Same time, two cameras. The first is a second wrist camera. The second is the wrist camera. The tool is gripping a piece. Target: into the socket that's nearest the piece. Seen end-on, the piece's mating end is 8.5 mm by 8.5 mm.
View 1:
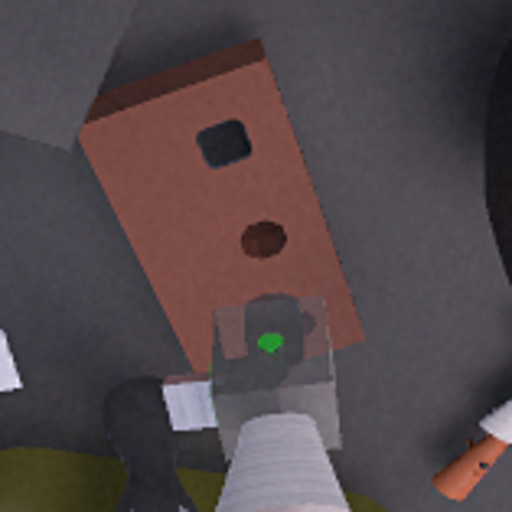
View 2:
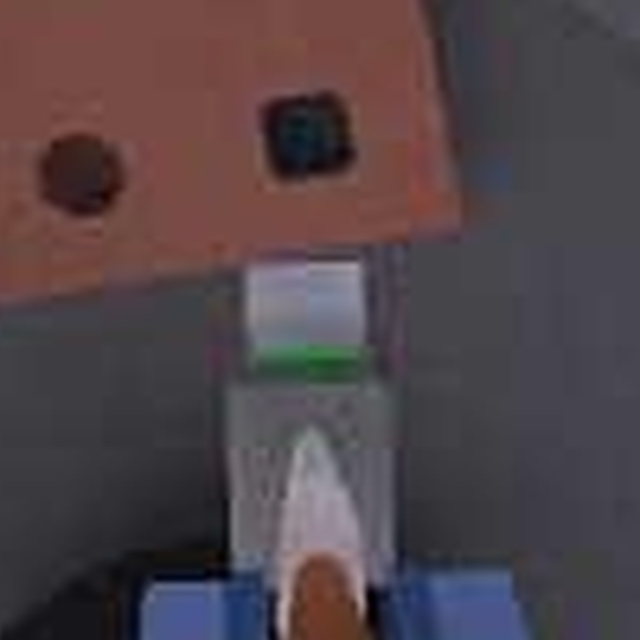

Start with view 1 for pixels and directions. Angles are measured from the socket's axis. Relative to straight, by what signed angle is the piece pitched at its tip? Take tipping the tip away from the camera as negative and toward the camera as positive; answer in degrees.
-5°
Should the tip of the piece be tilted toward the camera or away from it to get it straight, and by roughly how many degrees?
Toward the camera, 5°
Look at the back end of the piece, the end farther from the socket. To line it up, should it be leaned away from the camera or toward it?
Away
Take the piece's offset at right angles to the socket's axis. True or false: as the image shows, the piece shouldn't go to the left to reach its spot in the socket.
False
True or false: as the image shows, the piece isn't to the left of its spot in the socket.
True
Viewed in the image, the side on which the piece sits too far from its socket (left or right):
Right
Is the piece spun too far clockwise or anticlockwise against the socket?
clockwise
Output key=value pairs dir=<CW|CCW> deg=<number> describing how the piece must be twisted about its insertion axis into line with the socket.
dir=CCW deg=10
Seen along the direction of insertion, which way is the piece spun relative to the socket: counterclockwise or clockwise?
It's spun clockwise.
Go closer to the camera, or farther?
Farther.
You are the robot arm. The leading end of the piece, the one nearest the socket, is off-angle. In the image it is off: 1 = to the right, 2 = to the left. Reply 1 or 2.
1
